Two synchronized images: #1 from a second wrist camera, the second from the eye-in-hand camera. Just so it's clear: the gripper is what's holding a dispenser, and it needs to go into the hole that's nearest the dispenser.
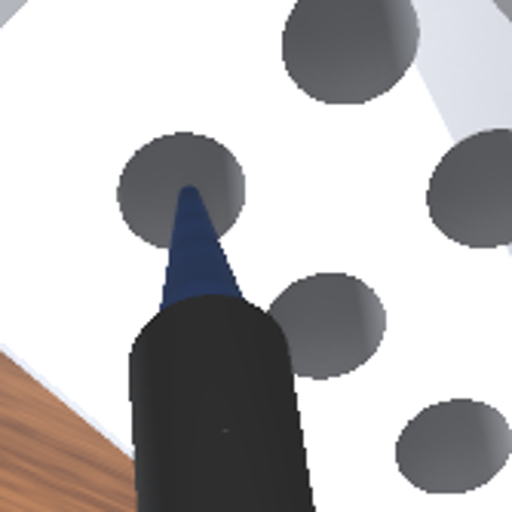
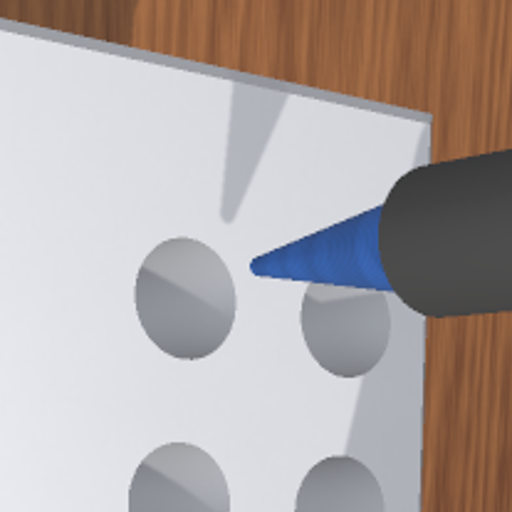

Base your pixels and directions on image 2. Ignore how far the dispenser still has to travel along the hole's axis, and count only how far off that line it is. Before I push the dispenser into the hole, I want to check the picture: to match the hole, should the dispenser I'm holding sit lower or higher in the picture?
lower
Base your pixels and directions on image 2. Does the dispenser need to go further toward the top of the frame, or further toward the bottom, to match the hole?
Further toward the bottom
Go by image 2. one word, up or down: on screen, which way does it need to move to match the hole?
down
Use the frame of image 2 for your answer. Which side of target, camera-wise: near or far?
Far.
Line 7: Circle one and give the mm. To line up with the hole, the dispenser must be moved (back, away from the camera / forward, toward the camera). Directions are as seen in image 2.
Forward, toward the camera, 3.0 mm
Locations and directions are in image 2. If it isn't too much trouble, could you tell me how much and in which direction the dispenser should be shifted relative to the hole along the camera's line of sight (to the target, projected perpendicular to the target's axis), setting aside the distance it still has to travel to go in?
3.0 mm toward the camera
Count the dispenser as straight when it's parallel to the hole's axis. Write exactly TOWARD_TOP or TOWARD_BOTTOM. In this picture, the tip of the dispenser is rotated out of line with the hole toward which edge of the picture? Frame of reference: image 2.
TOWARD_TOP
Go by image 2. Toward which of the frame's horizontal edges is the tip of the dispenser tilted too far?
Toward the top edge
